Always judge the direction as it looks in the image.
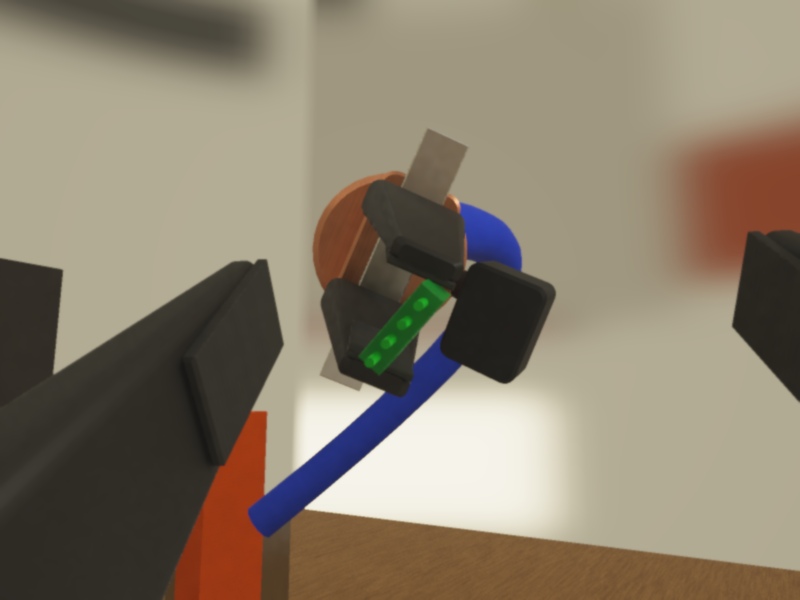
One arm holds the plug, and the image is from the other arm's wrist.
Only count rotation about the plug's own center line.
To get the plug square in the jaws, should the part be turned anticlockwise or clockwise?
Anticlockwise
